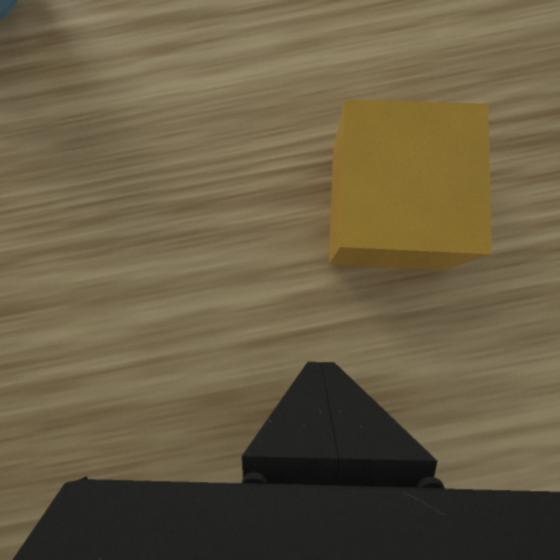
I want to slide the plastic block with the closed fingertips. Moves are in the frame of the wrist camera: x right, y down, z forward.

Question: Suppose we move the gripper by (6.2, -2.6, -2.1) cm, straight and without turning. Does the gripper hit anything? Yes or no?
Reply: No
